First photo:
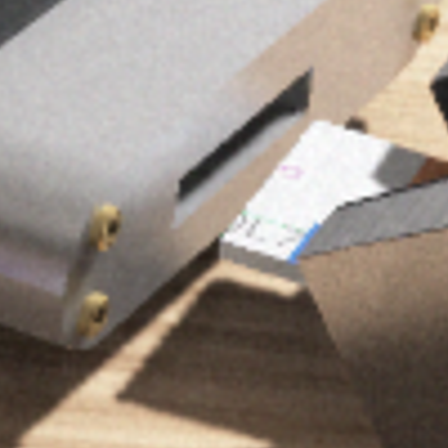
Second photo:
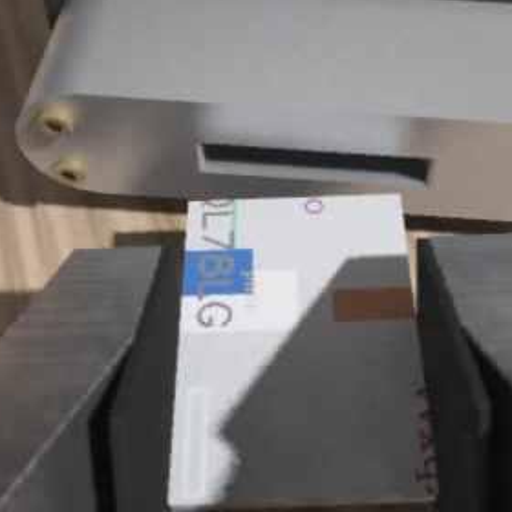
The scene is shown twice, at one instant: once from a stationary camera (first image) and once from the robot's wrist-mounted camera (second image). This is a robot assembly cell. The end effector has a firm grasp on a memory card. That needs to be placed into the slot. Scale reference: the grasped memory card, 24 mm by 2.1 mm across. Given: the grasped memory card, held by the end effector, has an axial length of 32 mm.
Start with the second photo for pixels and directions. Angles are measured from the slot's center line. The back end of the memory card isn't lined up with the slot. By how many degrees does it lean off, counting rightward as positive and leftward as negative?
+5.8°

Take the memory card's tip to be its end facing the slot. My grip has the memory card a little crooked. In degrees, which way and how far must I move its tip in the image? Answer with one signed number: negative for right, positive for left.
-5.8°

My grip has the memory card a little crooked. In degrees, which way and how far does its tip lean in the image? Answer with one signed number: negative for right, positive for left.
5.8°

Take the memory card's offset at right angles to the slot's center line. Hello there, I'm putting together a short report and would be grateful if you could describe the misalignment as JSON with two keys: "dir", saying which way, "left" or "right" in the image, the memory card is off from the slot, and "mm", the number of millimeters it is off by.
{"dir": "left", "mm": 2.1}

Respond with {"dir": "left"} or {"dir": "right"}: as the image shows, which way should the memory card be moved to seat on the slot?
{"dir": "right"}

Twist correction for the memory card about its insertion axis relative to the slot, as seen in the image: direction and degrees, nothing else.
clockwise 2.2°

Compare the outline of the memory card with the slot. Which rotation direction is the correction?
Clockwise

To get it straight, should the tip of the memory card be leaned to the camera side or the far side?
Lean it 1.6° to the far side.

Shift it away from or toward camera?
Toward

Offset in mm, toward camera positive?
-2.3 mm
